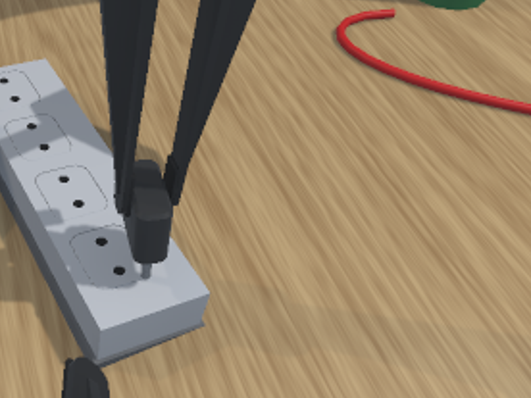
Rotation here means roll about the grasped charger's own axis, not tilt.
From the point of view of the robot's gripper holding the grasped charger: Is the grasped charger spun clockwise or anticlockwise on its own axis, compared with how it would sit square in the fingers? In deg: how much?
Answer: clockwise, 7°
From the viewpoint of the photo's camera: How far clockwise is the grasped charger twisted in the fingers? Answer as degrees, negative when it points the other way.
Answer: 7
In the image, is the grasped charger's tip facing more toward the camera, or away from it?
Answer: away
